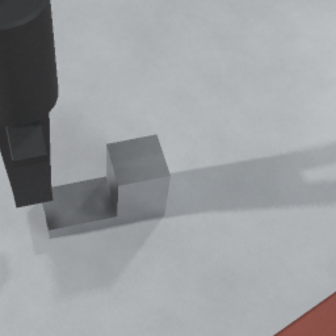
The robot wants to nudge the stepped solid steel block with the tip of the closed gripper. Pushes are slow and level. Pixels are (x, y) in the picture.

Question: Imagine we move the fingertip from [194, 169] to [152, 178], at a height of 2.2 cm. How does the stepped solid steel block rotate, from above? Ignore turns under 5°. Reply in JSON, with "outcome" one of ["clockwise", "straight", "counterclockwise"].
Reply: {"outcome": "straight"}

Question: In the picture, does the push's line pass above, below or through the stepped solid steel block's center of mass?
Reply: Through it

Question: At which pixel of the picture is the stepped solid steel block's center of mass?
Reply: [121, 187]

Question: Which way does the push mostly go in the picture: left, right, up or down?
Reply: left
